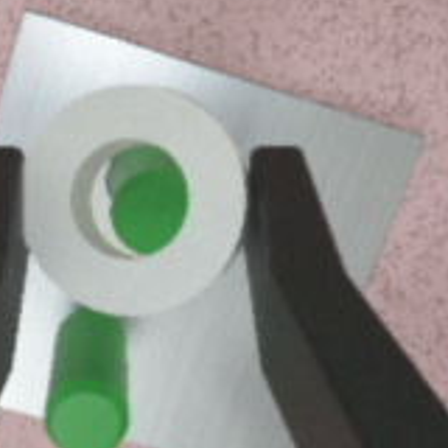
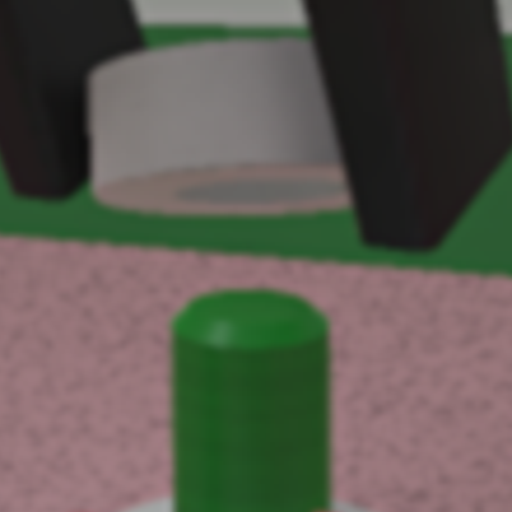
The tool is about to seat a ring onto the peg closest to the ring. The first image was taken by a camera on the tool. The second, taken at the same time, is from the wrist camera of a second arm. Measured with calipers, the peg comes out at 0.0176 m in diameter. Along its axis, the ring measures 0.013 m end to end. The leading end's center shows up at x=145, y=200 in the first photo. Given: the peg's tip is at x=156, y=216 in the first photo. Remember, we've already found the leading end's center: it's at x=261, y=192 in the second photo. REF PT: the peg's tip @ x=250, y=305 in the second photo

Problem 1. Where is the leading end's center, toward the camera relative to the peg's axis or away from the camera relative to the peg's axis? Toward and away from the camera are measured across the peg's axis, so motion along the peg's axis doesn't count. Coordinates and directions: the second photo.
Away
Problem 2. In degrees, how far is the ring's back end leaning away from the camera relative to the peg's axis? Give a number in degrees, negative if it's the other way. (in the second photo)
22
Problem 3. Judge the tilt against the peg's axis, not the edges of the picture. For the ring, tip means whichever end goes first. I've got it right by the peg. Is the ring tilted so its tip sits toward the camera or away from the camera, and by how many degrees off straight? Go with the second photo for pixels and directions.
Tip toward the camera, 22°
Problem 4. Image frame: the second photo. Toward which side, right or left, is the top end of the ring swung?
left
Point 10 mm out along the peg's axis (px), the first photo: x=158, y=232
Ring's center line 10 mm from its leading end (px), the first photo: x=133, y=199
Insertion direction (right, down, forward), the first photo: [-0.02, -0.23, 0.97]
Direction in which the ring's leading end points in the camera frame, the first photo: [0.21, 0.06, 0.98]
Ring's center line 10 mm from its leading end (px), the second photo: x=257, y=103
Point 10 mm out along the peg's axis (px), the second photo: x=249, y=215
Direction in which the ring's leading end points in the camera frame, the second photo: [0.03, 0.96, -0.26]
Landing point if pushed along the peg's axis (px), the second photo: x=262, y=288
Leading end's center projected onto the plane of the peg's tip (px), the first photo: x=143, y=185
